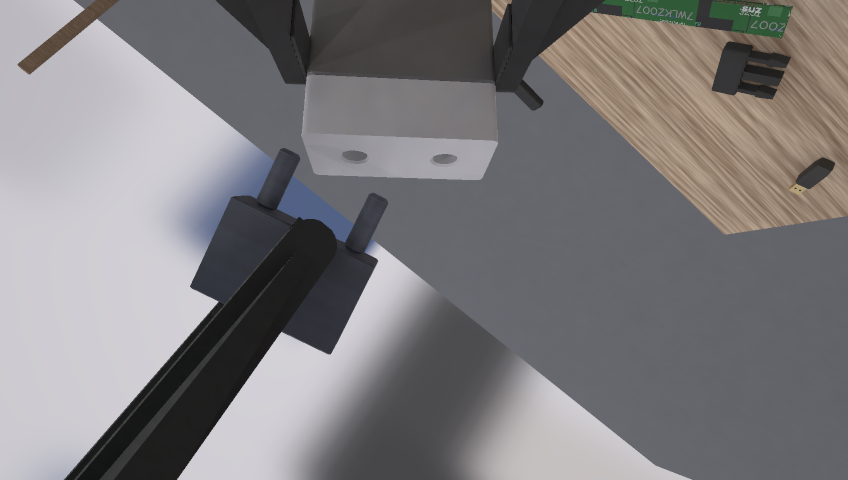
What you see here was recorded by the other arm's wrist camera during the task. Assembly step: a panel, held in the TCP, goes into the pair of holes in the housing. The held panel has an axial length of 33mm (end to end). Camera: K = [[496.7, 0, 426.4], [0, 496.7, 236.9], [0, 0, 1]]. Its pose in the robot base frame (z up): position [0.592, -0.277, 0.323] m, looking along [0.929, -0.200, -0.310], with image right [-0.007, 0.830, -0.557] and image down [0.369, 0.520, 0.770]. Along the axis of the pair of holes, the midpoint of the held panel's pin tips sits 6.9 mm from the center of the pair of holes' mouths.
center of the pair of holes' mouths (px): [400, 159]
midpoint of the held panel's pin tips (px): [335, 173]
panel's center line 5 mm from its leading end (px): [325, 195]
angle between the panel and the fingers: 36 degrees
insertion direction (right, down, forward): [0.00, -0.96, 0.29]
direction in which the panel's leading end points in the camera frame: [0.45, -0.89, -0.09]
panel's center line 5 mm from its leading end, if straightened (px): [334, 196]
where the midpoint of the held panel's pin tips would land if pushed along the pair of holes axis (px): [337, 143]
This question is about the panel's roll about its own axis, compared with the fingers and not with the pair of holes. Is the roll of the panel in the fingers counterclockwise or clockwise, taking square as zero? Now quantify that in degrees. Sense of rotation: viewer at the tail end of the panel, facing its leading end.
counterclockwise, 22 degrees
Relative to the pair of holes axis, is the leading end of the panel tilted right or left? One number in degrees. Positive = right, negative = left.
24
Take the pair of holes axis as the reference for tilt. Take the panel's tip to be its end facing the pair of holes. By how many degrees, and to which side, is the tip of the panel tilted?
24° to the right
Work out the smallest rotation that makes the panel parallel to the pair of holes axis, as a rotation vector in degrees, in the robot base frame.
[-27, -17, 14]
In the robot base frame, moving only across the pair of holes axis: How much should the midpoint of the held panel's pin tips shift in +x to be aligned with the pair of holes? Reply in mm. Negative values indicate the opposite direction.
7.2
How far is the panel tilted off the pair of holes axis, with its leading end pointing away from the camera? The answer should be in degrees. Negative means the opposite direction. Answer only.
-26
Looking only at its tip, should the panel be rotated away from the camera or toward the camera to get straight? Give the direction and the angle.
Away from the camera, 26°
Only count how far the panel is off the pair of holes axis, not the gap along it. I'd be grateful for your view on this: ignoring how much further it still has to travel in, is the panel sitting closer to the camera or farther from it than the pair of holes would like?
closer
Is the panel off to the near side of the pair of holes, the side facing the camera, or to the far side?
near
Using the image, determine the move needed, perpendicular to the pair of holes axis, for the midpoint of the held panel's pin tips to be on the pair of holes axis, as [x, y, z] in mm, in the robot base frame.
[7.2, 10.1, -7.5]
